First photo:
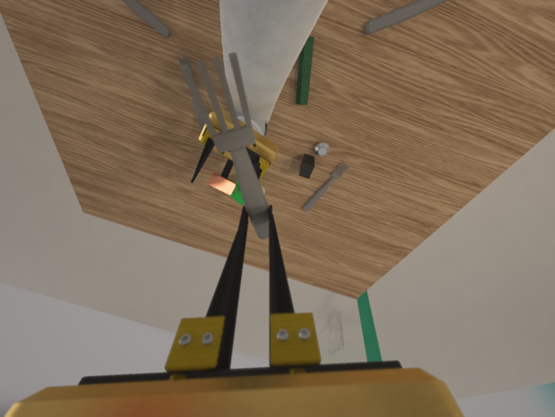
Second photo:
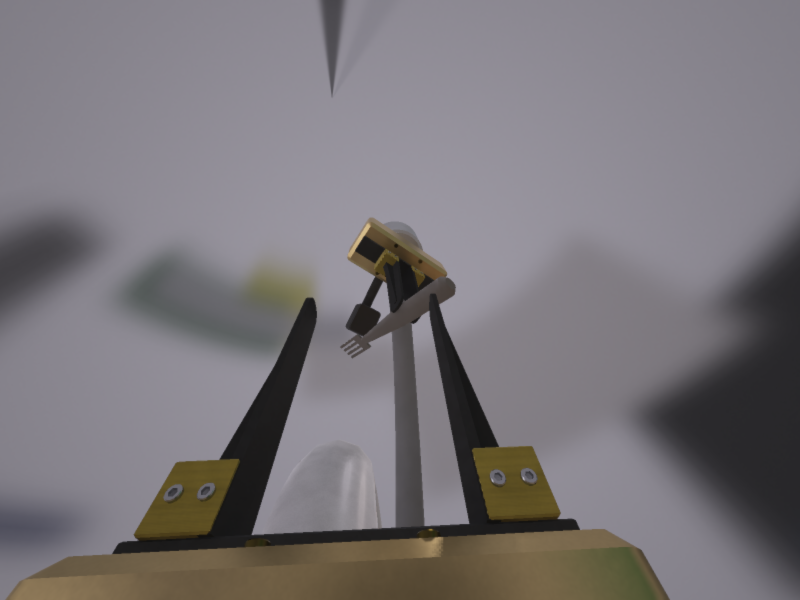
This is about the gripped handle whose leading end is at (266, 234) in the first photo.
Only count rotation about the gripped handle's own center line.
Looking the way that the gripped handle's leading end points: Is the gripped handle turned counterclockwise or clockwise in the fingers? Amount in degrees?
15 degrees counterclockwise
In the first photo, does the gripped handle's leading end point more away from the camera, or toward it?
Away
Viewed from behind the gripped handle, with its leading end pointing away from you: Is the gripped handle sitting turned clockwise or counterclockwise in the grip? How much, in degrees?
15 degrees counterclockwise
